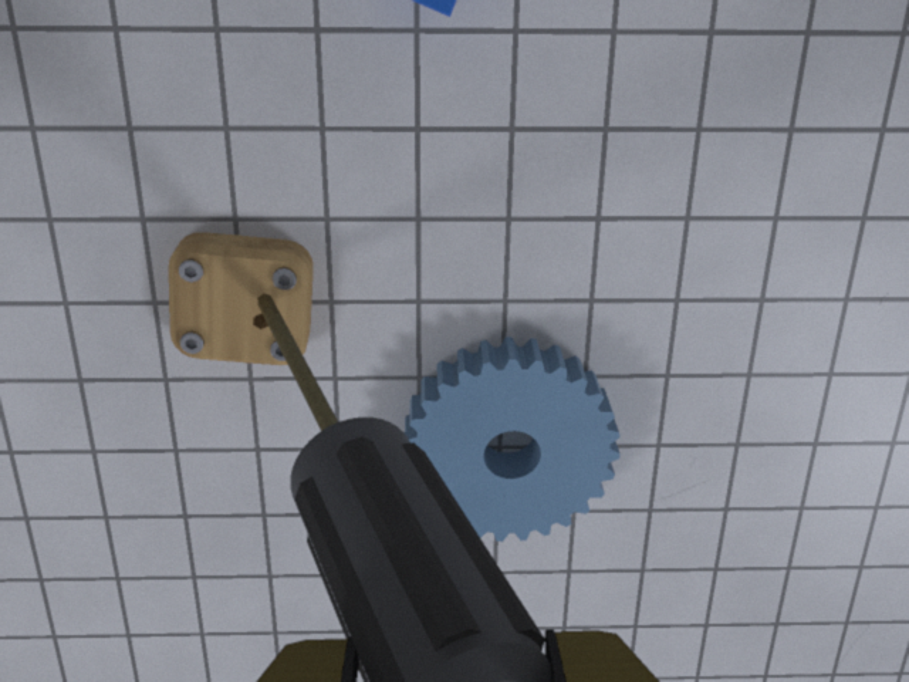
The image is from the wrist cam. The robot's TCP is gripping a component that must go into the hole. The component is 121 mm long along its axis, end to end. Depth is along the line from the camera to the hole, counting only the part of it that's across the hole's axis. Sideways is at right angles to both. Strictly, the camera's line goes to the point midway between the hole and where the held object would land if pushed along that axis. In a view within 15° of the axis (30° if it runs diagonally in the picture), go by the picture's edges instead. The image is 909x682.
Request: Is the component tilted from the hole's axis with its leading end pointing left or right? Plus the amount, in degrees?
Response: left, 20 degrees

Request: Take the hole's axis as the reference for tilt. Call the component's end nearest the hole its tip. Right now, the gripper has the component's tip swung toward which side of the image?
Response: Left

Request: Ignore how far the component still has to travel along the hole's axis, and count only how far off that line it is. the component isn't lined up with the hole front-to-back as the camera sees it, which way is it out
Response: forward, toward the camera

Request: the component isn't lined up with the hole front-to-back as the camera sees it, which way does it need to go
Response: back, away from the camera

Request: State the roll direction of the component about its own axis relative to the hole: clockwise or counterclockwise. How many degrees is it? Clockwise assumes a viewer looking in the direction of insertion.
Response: counterclockwise, 8 degrees

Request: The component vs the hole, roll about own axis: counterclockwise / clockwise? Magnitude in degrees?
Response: counterclockwise, 8 degrees

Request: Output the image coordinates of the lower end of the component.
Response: [264, 299]

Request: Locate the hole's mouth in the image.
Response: [261, 321]

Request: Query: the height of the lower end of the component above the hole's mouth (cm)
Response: 0.2 cm

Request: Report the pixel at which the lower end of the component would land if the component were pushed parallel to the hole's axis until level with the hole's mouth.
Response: [265, 296]

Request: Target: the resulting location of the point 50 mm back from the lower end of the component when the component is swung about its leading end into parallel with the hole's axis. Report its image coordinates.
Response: [224, 418]
